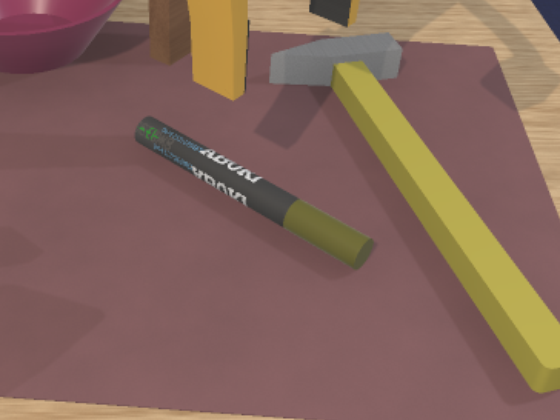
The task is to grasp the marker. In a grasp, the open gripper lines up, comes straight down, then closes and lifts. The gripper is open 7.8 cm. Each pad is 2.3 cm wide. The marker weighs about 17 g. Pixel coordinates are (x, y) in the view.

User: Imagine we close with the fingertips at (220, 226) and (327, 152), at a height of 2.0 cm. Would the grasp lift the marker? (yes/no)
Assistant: no
